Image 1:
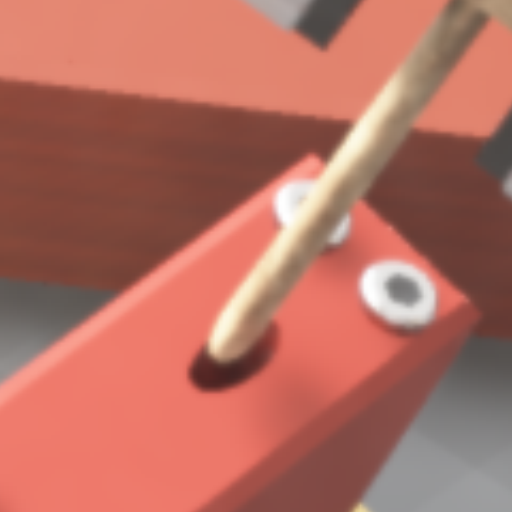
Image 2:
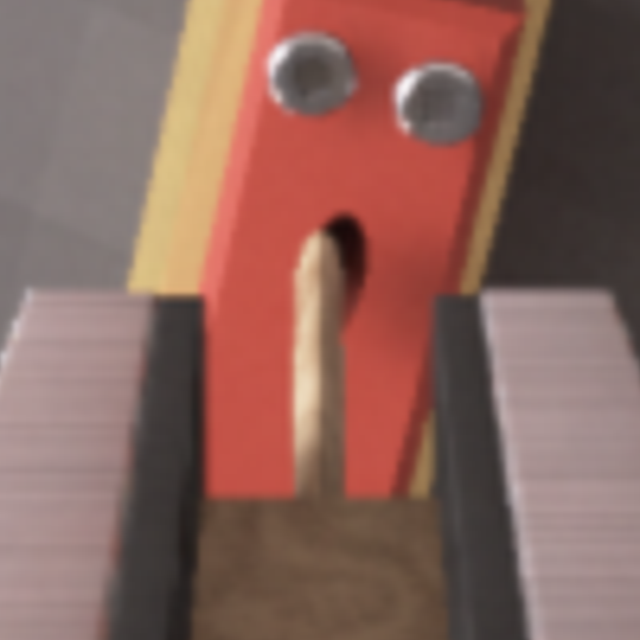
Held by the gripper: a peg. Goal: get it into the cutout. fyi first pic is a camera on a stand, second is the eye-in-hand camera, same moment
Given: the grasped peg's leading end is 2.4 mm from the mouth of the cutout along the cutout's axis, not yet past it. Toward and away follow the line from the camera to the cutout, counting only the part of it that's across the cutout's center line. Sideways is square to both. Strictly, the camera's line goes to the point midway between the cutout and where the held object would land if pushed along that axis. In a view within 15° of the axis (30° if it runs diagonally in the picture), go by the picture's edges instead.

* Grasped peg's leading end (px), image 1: (241, 325)
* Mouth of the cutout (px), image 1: (235, 354)
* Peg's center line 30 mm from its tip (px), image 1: (443, 45)
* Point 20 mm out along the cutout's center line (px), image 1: (354, 159)
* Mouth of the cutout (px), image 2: (333, 280)
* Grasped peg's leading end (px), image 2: (319, 292)
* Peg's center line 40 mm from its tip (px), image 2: (319, 608)
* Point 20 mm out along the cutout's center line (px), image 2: (314, 408)
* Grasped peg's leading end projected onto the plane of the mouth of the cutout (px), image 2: (322, 278)
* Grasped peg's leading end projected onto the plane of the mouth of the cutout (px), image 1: (227, 347)
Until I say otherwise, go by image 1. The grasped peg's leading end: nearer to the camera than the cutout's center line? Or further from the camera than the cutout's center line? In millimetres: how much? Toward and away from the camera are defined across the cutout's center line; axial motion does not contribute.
Further, 0.1 mm
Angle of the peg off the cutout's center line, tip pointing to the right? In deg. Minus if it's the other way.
-3
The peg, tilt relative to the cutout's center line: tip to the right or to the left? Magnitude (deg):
Left, 3°
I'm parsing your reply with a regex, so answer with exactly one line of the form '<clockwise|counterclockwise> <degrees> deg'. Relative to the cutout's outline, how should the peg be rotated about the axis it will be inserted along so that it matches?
clockwise 12 deg
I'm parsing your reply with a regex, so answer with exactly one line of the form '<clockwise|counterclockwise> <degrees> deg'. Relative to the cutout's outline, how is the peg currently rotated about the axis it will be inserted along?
counterclockwise 12 deg
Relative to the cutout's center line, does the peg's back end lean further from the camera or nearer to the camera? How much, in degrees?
Nearer, 1°
